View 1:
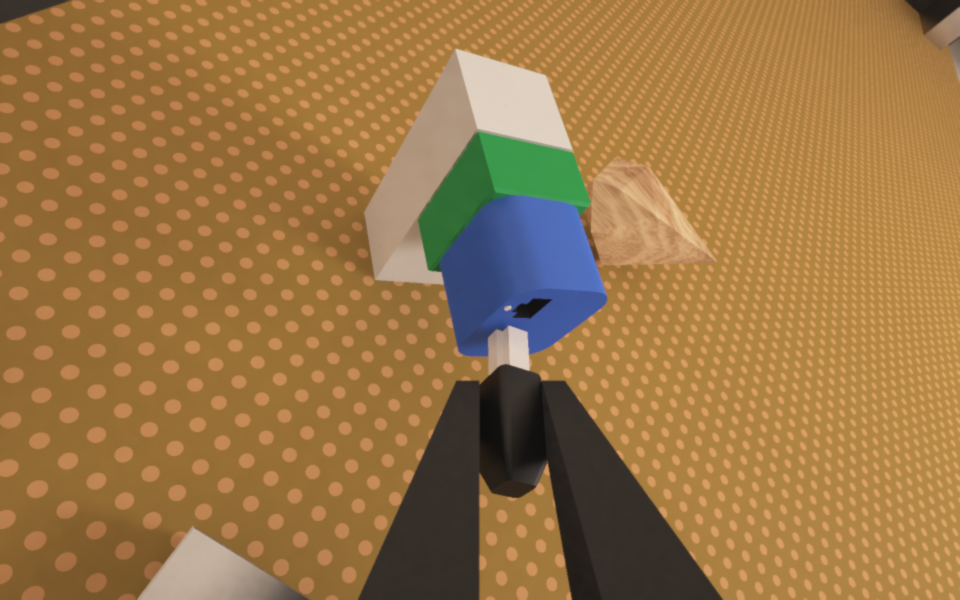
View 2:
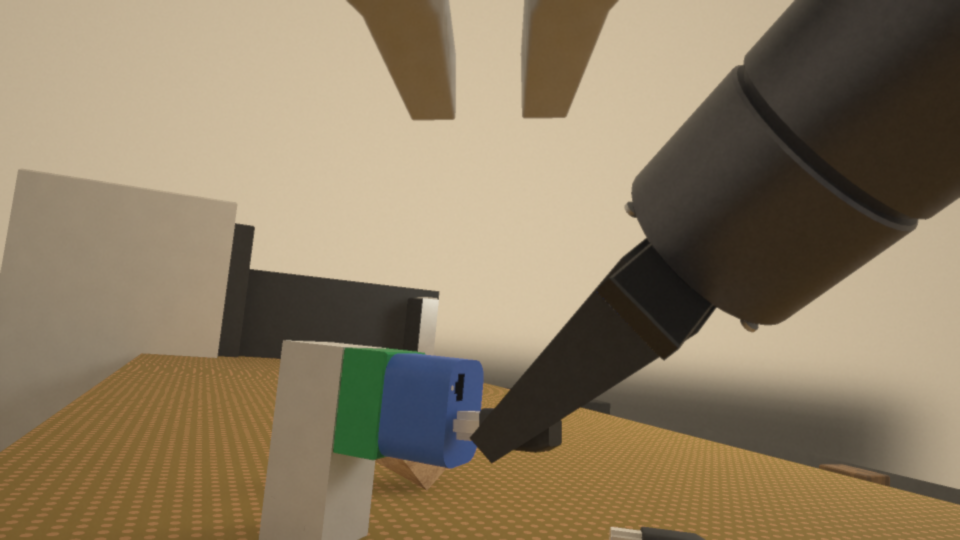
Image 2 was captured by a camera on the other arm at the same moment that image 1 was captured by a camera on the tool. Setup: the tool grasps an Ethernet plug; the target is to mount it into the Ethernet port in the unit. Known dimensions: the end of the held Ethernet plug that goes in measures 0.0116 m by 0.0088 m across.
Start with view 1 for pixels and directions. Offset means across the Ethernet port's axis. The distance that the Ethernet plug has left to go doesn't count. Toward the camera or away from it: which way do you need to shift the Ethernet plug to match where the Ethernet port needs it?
Toward
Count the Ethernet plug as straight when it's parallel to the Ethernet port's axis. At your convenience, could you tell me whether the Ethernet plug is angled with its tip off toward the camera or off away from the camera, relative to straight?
Away
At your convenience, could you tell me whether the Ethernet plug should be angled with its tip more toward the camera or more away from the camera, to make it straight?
Toward
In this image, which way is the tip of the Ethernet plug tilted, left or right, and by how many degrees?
Right, 10 degrees
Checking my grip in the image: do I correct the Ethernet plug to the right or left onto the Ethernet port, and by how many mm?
Right, 9.1 mm
